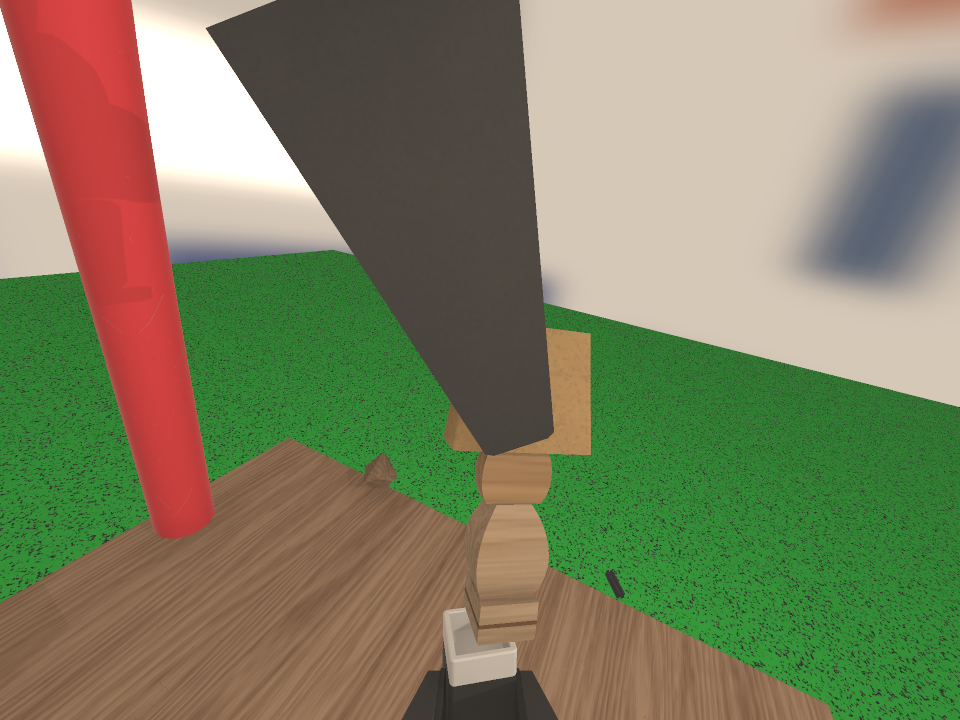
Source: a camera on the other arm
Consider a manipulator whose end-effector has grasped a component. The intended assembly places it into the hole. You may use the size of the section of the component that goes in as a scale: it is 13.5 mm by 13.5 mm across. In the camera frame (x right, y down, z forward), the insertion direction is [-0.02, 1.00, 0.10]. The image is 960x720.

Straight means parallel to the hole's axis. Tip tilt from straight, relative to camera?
4.2° toward the camera.
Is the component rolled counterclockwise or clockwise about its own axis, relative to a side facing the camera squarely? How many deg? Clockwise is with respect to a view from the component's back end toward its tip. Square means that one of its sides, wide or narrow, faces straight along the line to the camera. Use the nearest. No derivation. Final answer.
counterclockwise, 21.9°
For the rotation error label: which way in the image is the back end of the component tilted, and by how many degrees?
Right, 4.7°
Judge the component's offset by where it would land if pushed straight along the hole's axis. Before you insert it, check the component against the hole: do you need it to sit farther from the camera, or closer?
Farther
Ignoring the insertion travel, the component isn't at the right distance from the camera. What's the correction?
Move it farther from the camera.
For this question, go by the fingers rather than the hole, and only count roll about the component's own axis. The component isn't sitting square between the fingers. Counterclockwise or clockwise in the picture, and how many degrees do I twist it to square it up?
Clockwise, 14.3°
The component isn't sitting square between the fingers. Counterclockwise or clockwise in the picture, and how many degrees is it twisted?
Counterclockwise, 14.3°
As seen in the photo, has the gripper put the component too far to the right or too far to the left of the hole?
It has put it too far to the right.
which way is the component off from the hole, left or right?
right
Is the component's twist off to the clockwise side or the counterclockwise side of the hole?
counterclockwise
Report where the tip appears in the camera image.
(496, 621)
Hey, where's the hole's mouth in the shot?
(478, 628)
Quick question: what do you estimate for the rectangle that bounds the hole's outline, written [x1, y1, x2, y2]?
[449, 606, 510, 654]
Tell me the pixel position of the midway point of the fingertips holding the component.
(515, 428)
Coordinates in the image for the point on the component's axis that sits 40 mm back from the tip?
(514, 455)
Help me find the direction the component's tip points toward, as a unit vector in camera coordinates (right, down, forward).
[-0.10, 0.99, 0.03]
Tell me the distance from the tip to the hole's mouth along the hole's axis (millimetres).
12.7 mm
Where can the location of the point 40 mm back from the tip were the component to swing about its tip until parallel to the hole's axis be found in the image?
(501, 458)
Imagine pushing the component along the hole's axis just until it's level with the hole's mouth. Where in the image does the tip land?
(495, 670)
